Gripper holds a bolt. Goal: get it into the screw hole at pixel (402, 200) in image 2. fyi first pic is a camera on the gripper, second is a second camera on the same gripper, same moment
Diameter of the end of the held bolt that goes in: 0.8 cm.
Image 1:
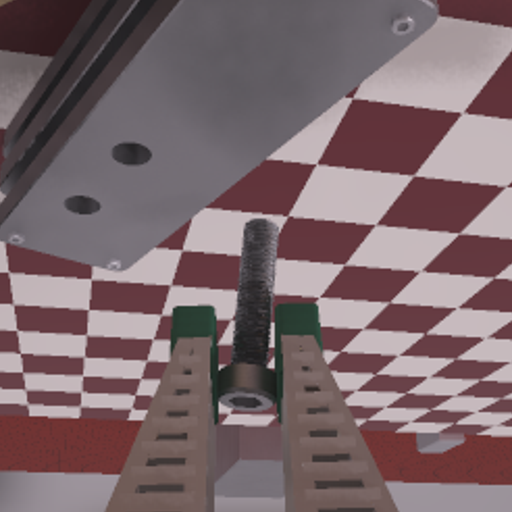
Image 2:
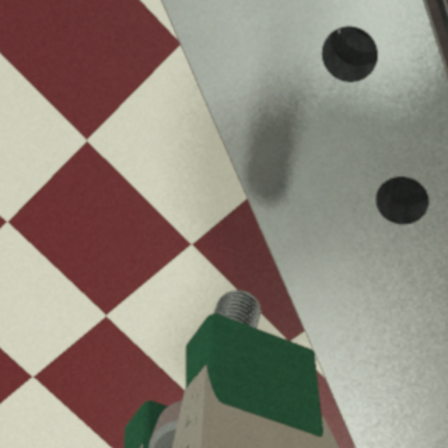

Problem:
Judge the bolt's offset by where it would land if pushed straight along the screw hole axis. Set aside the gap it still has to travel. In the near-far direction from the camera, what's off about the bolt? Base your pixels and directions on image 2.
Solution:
It's too far from the camera.
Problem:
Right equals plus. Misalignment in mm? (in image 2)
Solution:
-18.0 mm
